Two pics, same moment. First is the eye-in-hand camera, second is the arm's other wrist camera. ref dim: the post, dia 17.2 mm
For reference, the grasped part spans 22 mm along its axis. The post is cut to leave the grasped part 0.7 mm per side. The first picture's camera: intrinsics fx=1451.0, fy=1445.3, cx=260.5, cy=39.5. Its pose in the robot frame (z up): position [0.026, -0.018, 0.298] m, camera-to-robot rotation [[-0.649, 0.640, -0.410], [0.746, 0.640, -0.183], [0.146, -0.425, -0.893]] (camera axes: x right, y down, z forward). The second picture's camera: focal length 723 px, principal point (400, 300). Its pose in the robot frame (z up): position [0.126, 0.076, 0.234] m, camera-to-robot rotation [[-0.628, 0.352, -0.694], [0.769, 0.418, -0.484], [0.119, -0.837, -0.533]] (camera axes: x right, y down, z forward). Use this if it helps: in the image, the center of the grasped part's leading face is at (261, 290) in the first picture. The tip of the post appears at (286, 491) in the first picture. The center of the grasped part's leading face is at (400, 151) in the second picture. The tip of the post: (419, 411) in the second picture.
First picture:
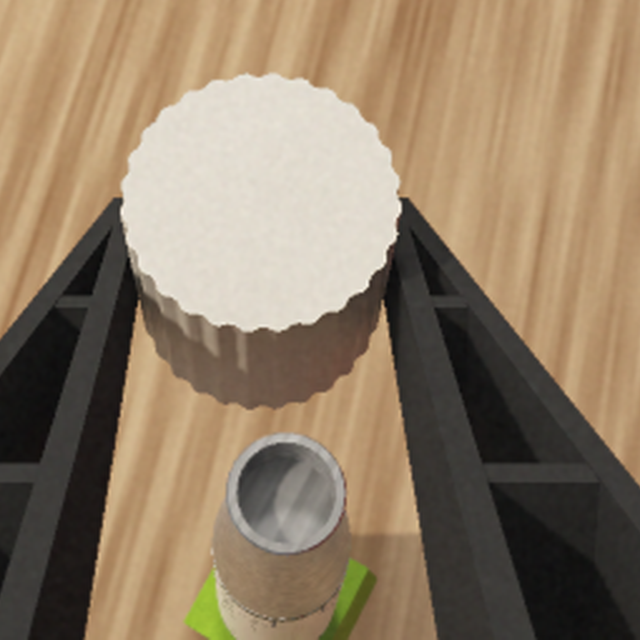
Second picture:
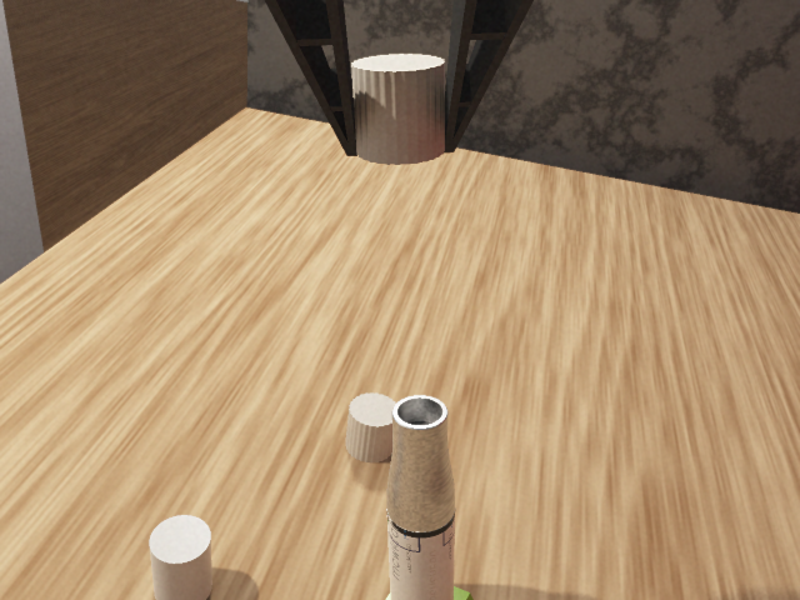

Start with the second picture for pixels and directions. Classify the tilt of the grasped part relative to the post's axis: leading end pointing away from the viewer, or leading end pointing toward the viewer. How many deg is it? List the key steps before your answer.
If it were straight, the grasped part would be seen about 73° from end-on
It's seen about 73° from end-on
Its back end leans 73 - 73 = 0°
Answer: 0°

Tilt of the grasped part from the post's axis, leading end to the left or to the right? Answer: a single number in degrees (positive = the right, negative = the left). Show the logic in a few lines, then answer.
Leading end at (400, 151)
20 mm back along its center line: (398, 69)
If it were straight, that would be at (398, 69)
The difference has a component of 0.5 px to the left
At about 4.17 px/mm, that's 0.5 / 4.17 = 0.1 mm
Its back end leans asin(0.1 / 20) = 0° that way
Answer: 0

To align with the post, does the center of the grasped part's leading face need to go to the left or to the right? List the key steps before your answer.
Leading end at (400, 151), post at (419, 411)
Gap along the axis ≈ 81.6 mm
Pushed straight on, it lands at (406, 411)
Its miss has a component of 13.4 px to the left
Scale that way ≈ 3.27 px/mm
Offset = 13.4 / 3.27 = 4.1 mm
Answer: right
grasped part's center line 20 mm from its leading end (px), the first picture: (261, 205)
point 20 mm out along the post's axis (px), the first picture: (289, 456)
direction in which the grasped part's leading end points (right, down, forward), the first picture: [0.00, 0.50, 0.87]
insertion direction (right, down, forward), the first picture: [-0.01, 0.50, 0.87]
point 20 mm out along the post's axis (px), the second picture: (419, 356)
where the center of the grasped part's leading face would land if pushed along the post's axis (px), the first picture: (257, 491)
